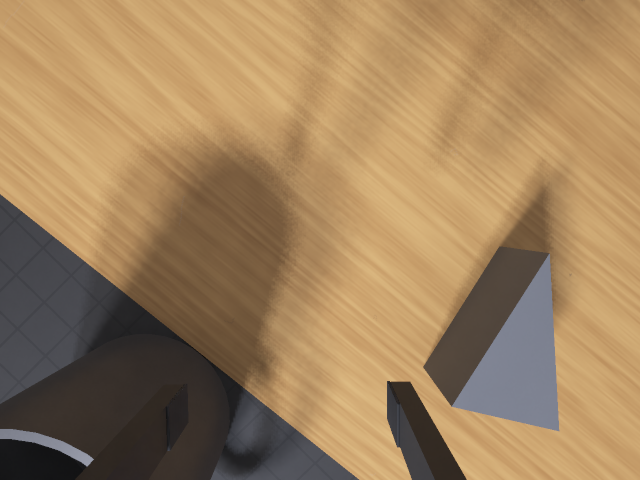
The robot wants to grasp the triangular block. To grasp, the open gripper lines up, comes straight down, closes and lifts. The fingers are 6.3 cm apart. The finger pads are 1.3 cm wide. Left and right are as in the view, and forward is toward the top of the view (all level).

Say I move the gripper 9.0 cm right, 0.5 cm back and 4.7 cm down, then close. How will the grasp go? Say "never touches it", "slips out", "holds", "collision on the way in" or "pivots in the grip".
holds
